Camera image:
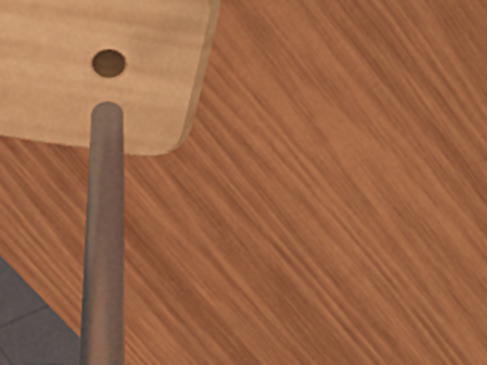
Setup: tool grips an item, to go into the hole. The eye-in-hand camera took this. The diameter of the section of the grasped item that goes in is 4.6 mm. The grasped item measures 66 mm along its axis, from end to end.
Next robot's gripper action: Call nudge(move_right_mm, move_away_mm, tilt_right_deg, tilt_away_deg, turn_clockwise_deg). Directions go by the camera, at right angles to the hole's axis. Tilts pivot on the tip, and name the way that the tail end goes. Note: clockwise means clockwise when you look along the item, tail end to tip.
nudge(0.1, -0.1, 0, 0, 0)

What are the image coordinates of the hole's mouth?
(108, 65)

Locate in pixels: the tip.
(107, 114)

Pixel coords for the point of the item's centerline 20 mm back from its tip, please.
(105, 226)

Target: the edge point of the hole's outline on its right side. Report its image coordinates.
(125, 65)

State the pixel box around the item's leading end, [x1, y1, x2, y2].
[91, 100, 123, 127]

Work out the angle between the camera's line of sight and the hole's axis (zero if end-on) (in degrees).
35

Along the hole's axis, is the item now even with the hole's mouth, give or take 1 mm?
No

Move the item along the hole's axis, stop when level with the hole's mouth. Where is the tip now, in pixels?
(108, 65)
